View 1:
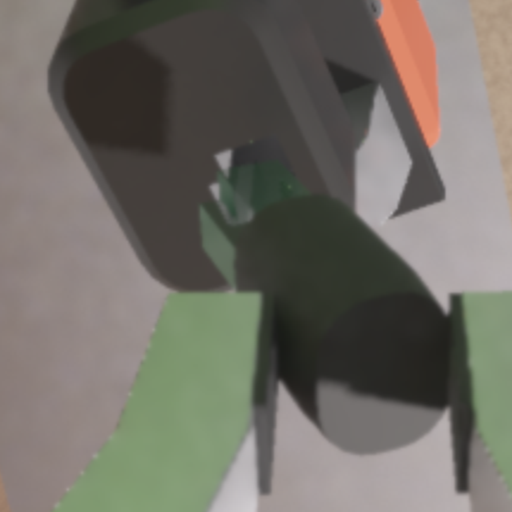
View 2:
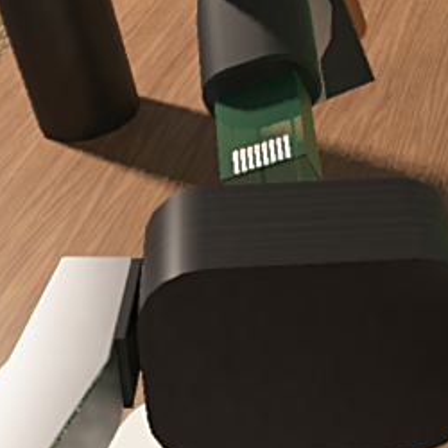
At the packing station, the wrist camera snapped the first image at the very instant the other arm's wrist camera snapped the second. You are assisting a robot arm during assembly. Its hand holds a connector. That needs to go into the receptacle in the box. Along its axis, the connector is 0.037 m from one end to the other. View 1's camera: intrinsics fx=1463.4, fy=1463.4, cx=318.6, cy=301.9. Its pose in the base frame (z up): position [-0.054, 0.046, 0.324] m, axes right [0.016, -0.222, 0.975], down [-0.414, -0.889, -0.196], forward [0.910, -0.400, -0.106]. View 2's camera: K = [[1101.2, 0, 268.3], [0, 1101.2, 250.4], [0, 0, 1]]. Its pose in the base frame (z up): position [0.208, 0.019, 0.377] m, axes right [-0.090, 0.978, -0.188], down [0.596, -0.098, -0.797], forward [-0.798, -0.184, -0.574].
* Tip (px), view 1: [250, 215]
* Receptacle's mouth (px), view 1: [267, 190]
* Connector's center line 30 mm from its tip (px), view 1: [355, 339]
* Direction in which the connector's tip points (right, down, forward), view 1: [-0.35, -0.41, 0.84]
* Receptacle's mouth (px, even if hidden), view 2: [245, 237]
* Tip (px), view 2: [272, 182]
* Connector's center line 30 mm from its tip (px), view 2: [254, 19]
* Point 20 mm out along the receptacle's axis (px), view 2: [240, 158]
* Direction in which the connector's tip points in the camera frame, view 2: [0.09, 0.82, -0.56]
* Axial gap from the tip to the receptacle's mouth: 12.2 mm
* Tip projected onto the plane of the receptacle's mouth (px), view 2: [278, 232]
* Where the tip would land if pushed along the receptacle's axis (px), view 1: [257, 160]
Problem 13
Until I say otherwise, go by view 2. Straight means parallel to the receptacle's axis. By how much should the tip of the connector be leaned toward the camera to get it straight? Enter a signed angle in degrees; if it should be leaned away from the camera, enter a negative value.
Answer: 23°
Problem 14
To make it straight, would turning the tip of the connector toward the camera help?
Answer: Yes
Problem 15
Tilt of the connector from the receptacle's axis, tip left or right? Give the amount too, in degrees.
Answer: 0 degrees
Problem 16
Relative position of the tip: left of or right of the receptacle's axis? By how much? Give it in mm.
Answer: Right, 3.9 mm
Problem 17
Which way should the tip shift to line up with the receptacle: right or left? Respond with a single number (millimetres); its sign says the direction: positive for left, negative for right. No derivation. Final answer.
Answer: 3.9
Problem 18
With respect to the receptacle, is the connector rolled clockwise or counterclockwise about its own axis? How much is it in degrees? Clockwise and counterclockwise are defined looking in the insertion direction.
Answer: Clockwise, 21 degrees
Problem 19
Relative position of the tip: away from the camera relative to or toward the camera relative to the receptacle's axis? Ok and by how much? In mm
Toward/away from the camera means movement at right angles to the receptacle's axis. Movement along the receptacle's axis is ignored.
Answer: Toward, 0.3 mm
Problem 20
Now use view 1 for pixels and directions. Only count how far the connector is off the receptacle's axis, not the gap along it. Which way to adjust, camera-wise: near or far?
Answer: Far.
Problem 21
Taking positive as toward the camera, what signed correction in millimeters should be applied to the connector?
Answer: -3.6 mm
